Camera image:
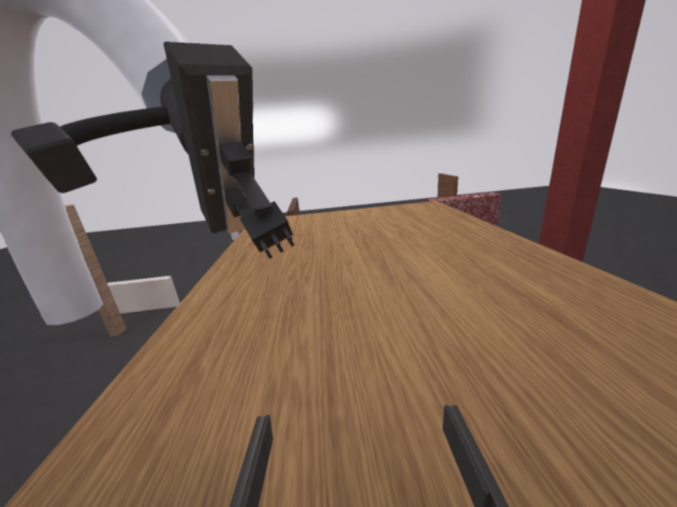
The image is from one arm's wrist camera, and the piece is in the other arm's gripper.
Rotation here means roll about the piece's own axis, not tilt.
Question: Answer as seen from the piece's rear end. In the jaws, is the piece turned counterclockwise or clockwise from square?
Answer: clockwise
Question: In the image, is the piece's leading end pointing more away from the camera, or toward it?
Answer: toward
